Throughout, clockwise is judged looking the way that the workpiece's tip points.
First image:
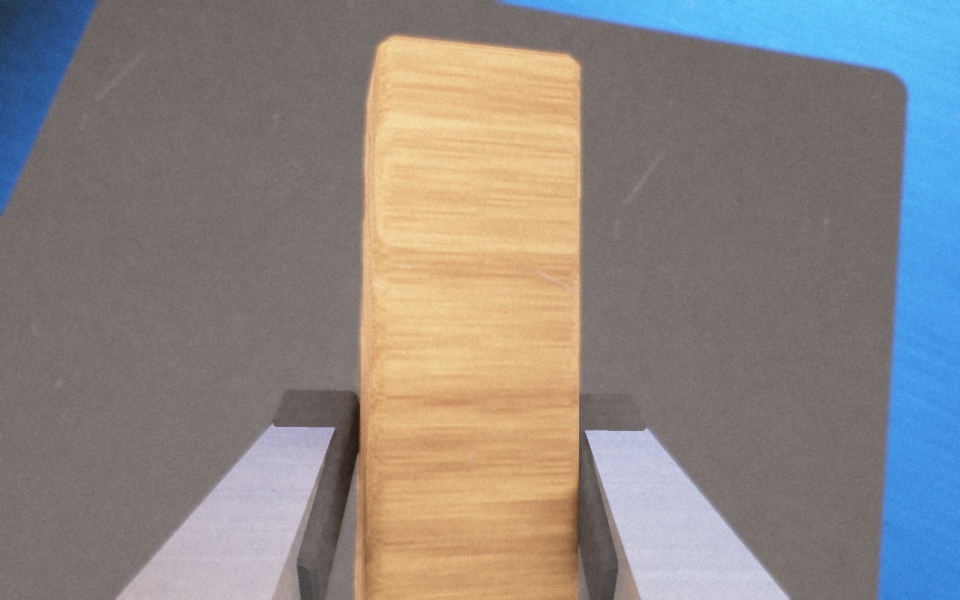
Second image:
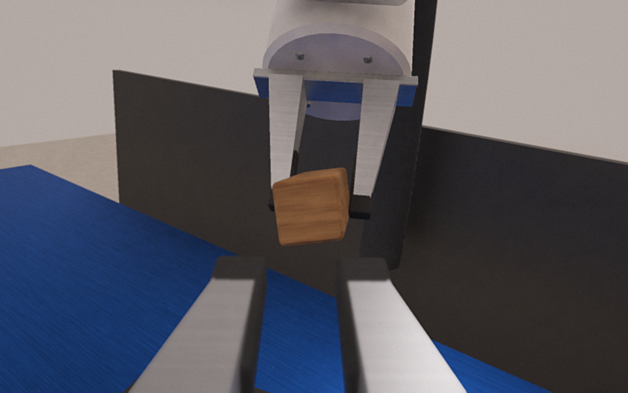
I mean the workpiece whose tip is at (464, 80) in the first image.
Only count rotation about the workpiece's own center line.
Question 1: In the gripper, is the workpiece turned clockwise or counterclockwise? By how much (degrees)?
12° clockwise

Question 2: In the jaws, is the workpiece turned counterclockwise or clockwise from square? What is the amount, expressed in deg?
12° clockwise
